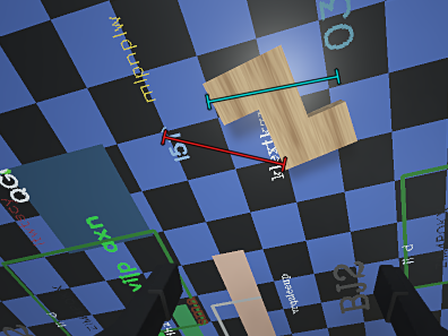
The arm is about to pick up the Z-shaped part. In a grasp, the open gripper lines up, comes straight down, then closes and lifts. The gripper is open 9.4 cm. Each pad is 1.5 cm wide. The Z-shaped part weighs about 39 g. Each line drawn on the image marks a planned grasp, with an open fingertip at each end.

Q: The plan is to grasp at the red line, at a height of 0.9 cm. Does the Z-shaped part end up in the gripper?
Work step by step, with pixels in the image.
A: Open fingertips: (164, 137) and (283, 164)
Way in: a finger hits the Z-shaped part at (293, 158).
Answer: No
